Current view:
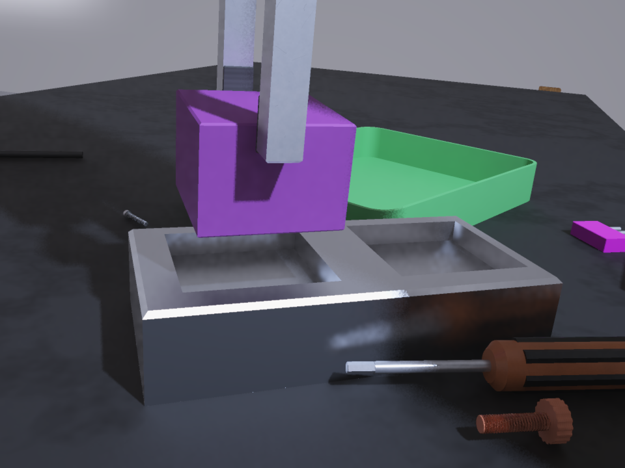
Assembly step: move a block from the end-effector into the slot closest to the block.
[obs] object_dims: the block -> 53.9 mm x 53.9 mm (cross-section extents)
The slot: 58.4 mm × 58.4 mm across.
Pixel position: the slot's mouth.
(247, 255)
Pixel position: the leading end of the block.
(255, 207)
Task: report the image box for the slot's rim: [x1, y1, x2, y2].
[164, 228, 341, 292]
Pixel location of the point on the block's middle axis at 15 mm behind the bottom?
(257, 170)
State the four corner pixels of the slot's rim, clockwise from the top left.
(164, 234), (295, 228), (341, 280), (182, 292)
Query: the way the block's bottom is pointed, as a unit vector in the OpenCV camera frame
[-0.09, 0.92, 0.39]
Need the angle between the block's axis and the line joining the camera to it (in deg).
68.9°
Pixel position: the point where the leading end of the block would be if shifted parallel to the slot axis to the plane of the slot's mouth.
(253, 254)
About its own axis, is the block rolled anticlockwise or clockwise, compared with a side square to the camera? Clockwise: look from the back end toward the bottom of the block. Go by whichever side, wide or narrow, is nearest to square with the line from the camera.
anticlockwise
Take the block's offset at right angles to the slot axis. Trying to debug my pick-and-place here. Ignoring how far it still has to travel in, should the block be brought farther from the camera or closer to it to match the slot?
Closer
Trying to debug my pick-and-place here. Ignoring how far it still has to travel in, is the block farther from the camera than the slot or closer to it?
Farther
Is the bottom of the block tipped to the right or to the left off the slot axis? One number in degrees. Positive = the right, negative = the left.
-0.9
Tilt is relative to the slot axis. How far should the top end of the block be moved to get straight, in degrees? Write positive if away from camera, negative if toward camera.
+3.4°
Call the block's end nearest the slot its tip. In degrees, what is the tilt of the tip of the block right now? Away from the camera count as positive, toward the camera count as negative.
+3.4°
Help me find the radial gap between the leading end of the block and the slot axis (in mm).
2.9 mm
